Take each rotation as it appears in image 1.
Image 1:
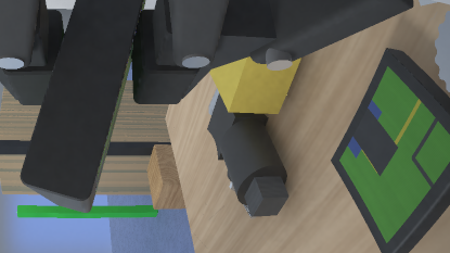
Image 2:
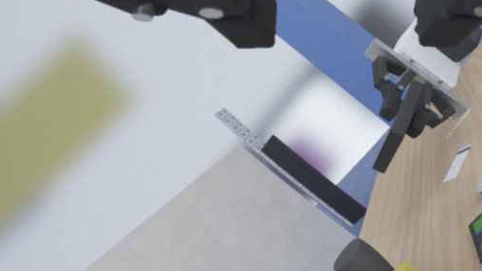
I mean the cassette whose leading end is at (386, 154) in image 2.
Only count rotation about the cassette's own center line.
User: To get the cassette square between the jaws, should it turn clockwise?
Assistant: No
